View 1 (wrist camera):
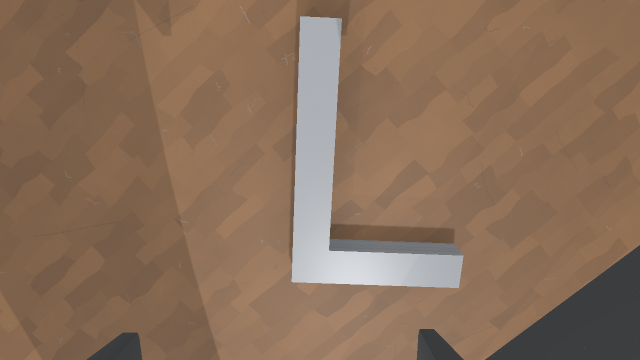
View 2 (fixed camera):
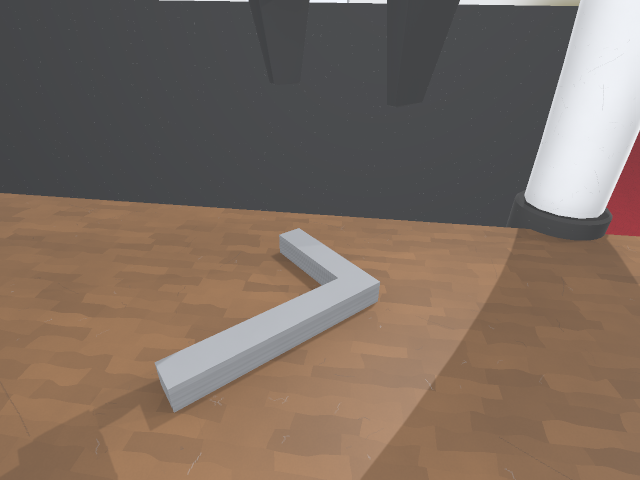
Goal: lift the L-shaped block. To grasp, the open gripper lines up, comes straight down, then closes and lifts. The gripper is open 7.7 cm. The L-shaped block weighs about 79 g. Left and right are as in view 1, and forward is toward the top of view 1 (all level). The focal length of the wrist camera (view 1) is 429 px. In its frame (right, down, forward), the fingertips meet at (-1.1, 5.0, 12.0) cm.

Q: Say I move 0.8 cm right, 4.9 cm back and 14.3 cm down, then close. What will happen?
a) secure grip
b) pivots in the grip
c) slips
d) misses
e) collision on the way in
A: e

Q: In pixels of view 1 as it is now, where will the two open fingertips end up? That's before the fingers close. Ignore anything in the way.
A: (251, 275) and (372, 274)

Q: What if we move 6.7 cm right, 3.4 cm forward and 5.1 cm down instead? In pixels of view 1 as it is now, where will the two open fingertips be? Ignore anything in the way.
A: (363, 190) and (566, 189)

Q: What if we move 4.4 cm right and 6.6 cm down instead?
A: (304, 255) and (482, 254)

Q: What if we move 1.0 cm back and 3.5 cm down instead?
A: (182, 317) and (393, 314)

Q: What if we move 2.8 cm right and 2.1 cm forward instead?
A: (238, 289) and (524, 287)

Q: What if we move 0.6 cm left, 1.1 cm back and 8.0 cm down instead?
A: (197, 266) and (362, 264)
